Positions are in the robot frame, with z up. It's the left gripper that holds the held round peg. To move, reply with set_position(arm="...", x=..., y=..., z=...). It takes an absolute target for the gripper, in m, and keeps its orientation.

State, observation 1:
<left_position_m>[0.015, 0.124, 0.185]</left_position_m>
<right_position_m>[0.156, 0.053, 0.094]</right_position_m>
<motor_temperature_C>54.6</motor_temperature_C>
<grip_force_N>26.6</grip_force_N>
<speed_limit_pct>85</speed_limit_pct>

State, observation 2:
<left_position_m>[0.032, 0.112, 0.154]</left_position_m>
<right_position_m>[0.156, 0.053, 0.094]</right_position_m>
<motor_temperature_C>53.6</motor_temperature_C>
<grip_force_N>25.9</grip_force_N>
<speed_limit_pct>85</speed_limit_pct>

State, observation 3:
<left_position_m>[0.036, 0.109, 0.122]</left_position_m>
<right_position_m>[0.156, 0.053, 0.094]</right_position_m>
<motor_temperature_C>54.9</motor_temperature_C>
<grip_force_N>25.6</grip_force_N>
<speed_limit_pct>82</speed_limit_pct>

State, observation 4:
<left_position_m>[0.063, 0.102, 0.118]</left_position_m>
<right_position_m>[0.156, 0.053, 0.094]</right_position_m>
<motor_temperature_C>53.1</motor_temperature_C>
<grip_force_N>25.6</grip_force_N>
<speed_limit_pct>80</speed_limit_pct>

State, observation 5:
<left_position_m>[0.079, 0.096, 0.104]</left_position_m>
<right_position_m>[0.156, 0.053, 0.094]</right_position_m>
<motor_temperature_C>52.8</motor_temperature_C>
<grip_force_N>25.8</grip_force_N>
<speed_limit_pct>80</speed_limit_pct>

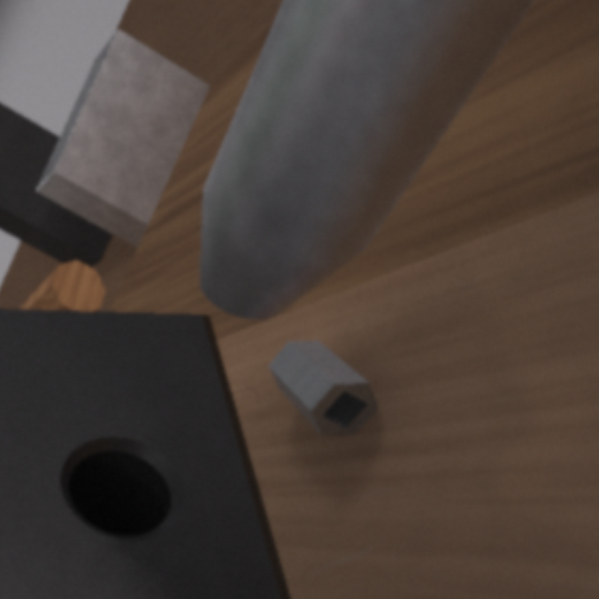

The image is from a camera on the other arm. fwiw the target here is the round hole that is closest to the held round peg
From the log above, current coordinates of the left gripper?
[0.079, 0.096, 0.104]
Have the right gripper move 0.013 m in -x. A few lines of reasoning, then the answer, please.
Now at [0.156, 0.053, 0.094]
Move by [-0.013, 0.000, 0.000]
x: 0.156 - 0.013 = 0.143
y: 0.053 + 0.000 = 0.053
z: 0.094 + 0.000 = 0.094
=> set_position(arm="right", x=0.143, y=0.053, z=0.094)
